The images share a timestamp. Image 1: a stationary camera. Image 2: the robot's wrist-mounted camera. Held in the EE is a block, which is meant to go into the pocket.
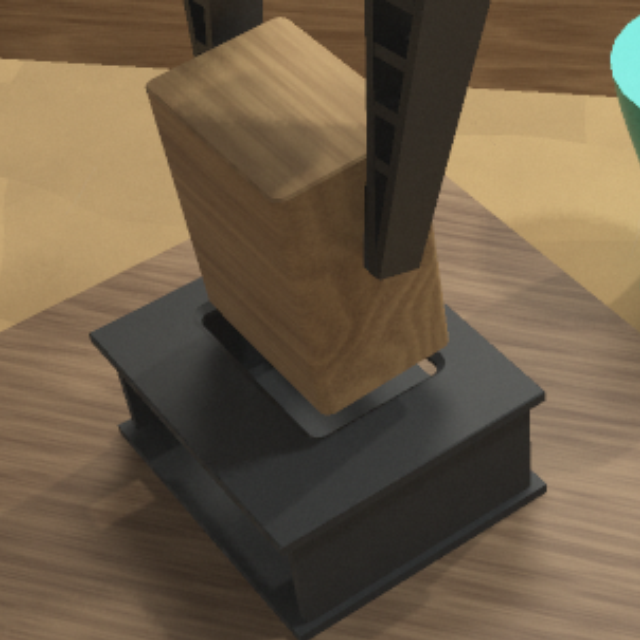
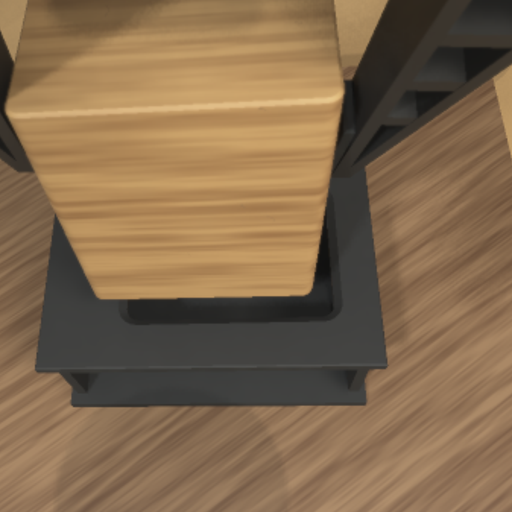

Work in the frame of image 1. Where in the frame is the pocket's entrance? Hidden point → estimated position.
[316, 338]
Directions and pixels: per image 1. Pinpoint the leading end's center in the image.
[326, 320]
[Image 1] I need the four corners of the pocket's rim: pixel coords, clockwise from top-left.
[195, 313], [318, 251], [442, 364], [314, 436]
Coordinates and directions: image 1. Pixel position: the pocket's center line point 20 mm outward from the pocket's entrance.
[306, 278]
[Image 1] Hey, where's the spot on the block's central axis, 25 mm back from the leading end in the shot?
[309, 242]
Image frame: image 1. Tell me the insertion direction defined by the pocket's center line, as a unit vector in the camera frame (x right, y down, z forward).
[0.03, 0.64, 0.77]
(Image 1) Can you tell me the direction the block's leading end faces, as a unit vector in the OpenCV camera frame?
[0.08, 0.62, 0.78]
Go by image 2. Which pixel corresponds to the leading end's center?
[202, 235]
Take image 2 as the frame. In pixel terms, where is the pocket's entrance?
[228, 252]
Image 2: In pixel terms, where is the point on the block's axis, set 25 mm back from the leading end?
[194, 174]
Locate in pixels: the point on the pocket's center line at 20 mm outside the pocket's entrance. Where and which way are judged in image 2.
[224, 213]
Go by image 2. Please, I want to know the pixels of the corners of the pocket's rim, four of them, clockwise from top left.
[133, 198], [325, 190], [335, 313], [125, 318]
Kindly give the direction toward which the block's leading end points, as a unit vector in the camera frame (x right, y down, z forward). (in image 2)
[0.10, 0.46, 0.88]
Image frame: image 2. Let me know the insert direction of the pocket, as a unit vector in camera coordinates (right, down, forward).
[0.11, 0.42, 0.90]
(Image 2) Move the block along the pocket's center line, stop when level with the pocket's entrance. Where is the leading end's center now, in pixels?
[206, 254]
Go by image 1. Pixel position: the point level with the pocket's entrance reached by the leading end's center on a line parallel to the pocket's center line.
[331, 351]
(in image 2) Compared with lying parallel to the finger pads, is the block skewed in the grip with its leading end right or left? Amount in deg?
6 degrees right
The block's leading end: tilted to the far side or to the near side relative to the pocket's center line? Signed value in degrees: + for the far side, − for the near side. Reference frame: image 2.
-3
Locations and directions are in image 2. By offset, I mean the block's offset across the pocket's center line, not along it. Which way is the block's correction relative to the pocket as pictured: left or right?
Right
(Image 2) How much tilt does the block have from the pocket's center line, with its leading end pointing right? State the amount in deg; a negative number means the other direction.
-1
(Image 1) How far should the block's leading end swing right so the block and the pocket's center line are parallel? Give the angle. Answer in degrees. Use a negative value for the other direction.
-3
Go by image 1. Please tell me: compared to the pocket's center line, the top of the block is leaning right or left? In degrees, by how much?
3 degrees left
